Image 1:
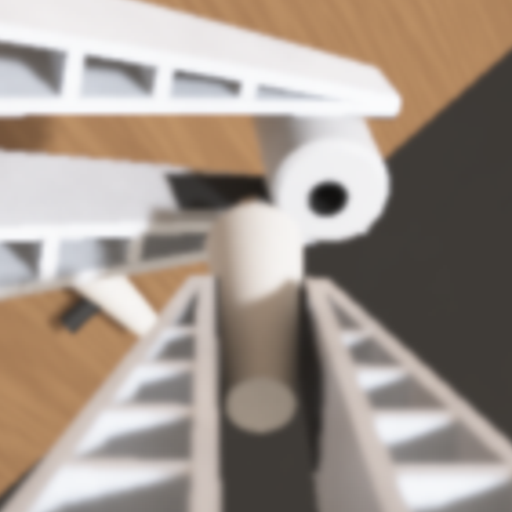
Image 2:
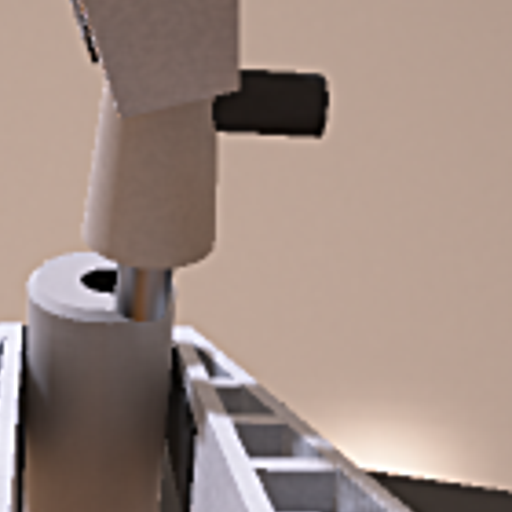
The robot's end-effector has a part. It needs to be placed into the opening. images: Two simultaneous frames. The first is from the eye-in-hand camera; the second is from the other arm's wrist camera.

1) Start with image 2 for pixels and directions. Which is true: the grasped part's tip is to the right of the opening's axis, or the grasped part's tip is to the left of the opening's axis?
Right
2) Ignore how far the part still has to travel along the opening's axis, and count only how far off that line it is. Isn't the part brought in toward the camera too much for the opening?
Yes
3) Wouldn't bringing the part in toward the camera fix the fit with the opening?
No
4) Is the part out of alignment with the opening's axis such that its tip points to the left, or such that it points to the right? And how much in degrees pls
Left, 1°
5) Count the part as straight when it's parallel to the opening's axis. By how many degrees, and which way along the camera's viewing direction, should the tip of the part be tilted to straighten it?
5° toward the camera
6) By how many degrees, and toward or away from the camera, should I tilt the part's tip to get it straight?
5 degrees, toward the camera.
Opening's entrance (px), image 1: [327, 199]
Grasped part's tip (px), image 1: [252, 214]
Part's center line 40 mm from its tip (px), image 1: [259, 377]
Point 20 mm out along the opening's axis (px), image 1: [350, 269]
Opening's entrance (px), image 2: [109, 280]
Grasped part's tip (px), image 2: [141, 308]
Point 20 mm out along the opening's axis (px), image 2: [117, 119]
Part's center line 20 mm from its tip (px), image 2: [157, 140]
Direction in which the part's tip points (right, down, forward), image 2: [-0.03, 0.82, 0.57]
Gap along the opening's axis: 2.3 mm
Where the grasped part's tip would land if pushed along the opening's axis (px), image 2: [140, 327]
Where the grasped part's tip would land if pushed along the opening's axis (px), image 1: [250, 206]
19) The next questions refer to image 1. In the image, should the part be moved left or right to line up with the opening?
Right
